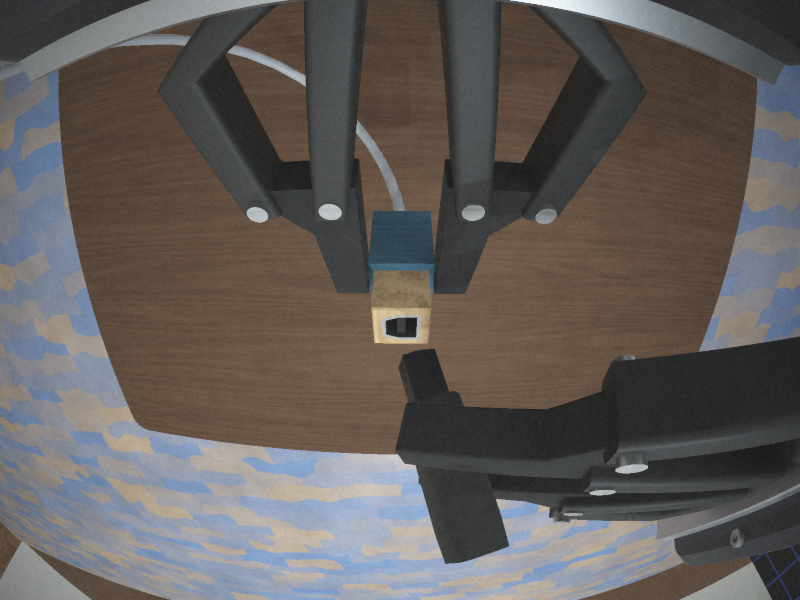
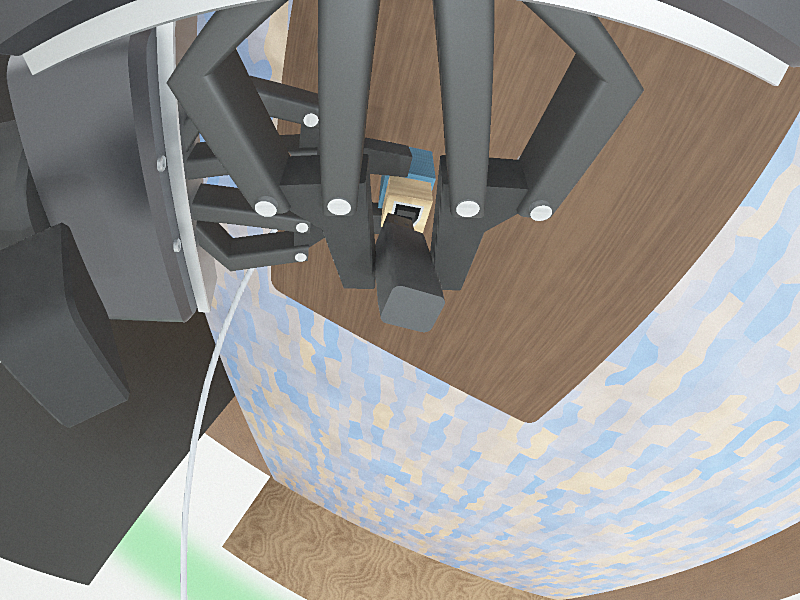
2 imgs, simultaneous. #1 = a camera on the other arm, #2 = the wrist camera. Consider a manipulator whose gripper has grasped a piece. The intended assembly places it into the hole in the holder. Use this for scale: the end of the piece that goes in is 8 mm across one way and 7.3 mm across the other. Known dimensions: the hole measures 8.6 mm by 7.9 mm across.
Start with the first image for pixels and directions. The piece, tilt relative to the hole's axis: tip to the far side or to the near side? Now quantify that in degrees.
near side, 3 deg

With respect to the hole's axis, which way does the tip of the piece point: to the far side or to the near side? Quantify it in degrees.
near side, 3 deg

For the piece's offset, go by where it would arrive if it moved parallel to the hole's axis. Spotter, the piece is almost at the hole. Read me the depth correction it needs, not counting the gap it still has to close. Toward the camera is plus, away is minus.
-4 mm

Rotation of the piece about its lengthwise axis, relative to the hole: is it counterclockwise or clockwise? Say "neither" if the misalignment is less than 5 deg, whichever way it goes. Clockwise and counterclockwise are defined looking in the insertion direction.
clockwise

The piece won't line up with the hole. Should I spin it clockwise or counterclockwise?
Spin it 10° counterclockwise.

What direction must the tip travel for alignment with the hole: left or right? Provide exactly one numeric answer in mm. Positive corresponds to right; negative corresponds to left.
-3

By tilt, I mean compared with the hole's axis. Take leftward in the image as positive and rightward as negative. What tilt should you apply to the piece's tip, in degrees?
-14°

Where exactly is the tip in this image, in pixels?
(415, 358)

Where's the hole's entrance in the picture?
(401, 327)

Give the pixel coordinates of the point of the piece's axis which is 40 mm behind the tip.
(468, 530)

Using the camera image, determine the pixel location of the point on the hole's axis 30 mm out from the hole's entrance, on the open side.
(400, 439)

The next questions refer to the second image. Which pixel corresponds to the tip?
(395, 226)

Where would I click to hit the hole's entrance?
(406, 215)

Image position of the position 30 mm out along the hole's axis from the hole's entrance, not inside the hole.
(406, 275)

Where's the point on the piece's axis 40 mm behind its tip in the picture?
(409, 296)

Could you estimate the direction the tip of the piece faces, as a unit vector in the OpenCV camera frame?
[-0.09, -0.56, 0.82]

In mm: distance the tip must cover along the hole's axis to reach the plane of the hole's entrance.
12 mm

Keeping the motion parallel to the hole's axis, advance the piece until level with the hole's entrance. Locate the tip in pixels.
(396, 205)

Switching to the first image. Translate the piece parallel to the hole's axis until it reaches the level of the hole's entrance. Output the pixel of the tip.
(414, 317)
